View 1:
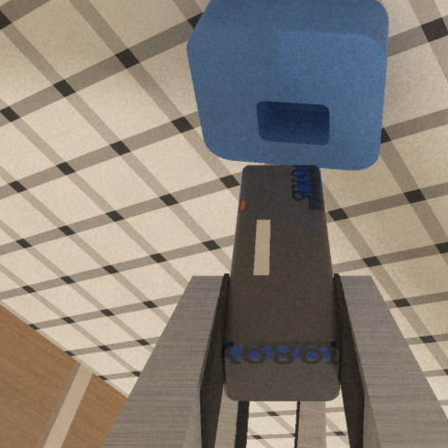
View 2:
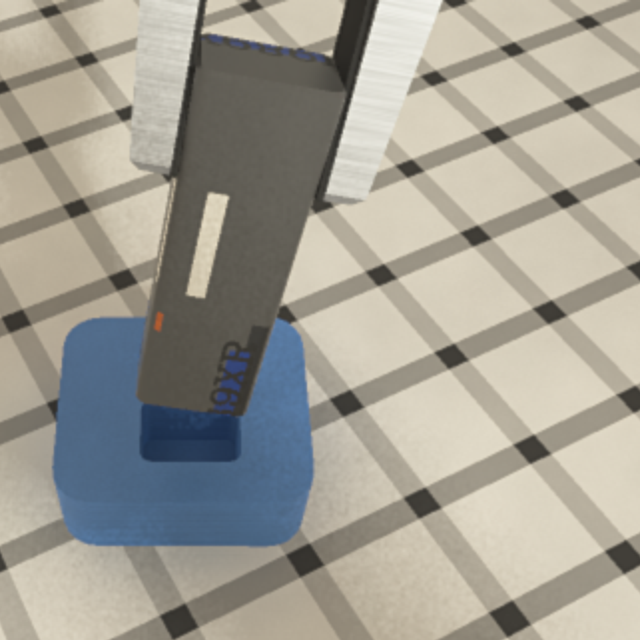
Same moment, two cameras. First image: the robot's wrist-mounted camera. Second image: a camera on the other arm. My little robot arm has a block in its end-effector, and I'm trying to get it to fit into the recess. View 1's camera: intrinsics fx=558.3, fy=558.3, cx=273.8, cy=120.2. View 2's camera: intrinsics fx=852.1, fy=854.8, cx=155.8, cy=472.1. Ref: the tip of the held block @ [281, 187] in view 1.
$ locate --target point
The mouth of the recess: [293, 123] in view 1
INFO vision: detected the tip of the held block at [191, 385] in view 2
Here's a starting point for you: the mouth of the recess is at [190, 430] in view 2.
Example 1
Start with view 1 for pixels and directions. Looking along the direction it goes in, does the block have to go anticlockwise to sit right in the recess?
Yes
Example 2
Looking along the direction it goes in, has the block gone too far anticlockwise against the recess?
No
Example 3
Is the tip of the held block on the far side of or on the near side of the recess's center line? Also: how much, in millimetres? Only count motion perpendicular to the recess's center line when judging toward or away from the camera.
far side, 4.9 mm
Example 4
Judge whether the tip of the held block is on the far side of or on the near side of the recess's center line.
far side
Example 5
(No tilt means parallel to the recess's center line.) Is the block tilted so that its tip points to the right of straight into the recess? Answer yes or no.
no
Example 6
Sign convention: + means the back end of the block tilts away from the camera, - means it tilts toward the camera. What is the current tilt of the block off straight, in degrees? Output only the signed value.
-16
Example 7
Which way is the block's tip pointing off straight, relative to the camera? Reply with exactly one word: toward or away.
away
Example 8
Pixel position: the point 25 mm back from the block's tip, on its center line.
[281, 240]
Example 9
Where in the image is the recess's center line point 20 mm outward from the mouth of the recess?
[283, 165]
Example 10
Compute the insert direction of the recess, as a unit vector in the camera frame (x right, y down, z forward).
[0.18, -0.64, 0.75]
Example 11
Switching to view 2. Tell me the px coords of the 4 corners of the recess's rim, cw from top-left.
[141, 400], [239, 399], [242, 461], [139, 461]
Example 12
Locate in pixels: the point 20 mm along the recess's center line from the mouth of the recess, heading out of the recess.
[191, 379]
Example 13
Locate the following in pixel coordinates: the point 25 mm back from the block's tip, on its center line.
[215, 286]
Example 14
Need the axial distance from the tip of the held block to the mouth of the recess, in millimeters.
24.5 mm
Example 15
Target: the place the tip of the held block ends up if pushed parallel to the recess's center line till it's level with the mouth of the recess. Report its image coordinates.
[190, 447]
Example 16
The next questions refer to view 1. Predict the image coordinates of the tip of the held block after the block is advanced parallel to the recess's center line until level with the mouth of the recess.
[293, 134]
